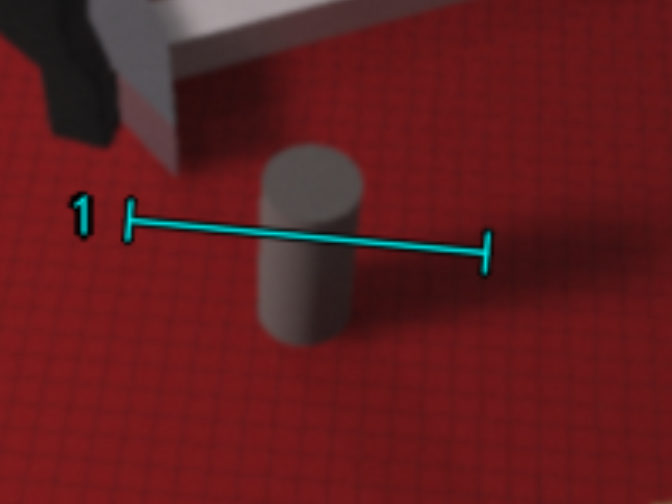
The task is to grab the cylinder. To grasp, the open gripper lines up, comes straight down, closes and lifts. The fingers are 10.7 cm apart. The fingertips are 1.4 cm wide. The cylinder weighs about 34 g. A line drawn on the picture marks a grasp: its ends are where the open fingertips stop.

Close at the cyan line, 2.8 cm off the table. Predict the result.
It's held firmly, and lifts cleanly.
